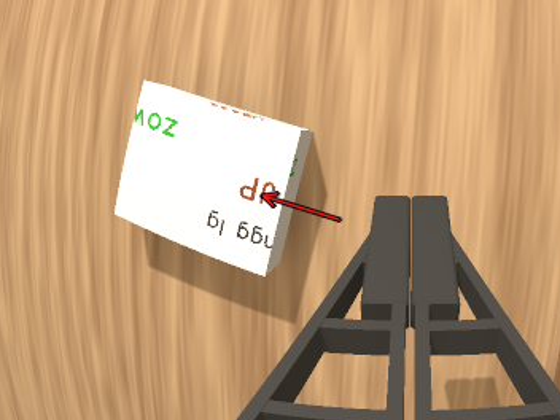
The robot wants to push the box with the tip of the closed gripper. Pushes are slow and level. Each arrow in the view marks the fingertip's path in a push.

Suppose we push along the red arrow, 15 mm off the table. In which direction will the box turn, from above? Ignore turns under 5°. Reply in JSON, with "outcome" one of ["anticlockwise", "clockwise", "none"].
{"outcome": "none"}
